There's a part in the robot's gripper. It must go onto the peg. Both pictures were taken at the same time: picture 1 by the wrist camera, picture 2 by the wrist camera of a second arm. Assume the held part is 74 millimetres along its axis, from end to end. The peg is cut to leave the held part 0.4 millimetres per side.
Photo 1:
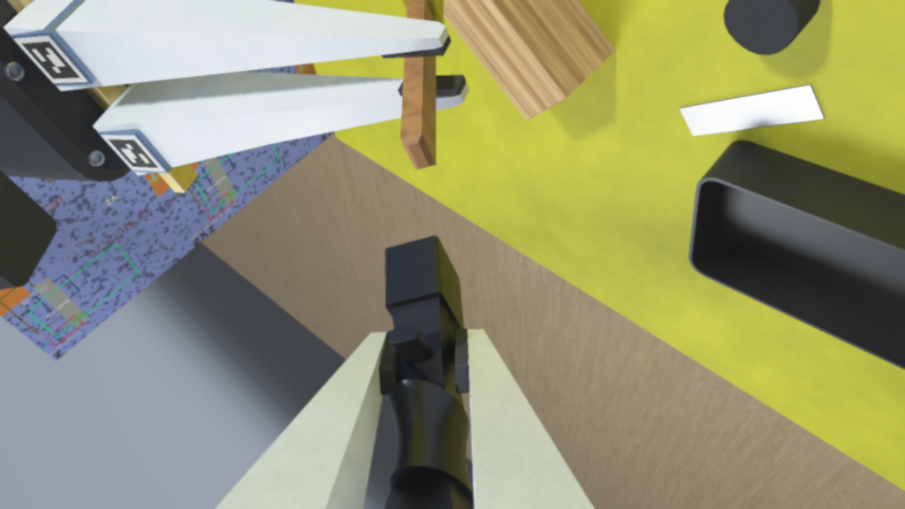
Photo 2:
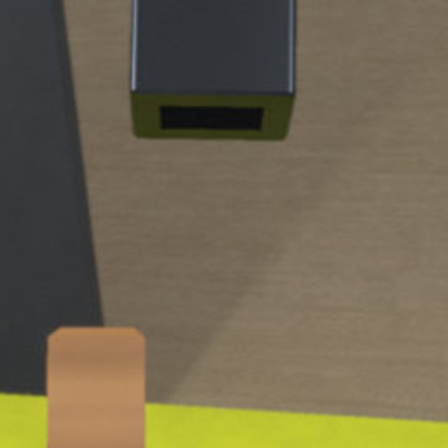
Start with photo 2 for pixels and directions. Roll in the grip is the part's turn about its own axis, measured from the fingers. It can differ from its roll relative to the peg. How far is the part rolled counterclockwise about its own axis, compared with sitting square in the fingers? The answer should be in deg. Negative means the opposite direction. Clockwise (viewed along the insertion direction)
16.0

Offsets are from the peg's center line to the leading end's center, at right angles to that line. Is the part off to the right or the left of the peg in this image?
The right

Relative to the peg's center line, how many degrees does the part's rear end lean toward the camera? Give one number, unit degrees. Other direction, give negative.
-2.6

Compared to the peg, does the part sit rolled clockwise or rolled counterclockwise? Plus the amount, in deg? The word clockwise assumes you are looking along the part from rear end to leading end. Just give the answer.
clockwise, 0.3 deg

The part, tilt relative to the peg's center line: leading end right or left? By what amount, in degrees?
left, 1.1 deg

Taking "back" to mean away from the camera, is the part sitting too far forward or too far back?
too far forward
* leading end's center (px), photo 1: [423, 264]
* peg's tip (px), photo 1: [418, 155]
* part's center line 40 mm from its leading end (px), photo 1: [432, 453]
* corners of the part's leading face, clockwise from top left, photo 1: [383, 247], [437, 233], [460, 279], [411, 292]
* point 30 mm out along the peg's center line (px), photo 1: [415, 268]
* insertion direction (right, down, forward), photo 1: [-0.01, -0.76, 0.65]
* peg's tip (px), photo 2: [97, 330]
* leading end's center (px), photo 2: [211, 118]
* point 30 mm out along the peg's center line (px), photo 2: [99, 27]
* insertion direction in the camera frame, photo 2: [0.00, 0.99, -0.10]
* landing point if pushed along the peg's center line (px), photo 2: [211, 324]
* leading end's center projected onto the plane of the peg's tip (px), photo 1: [424, 194]

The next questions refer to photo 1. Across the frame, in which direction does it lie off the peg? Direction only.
right

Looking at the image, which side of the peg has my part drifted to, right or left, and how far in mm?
Right, 1.5 mm
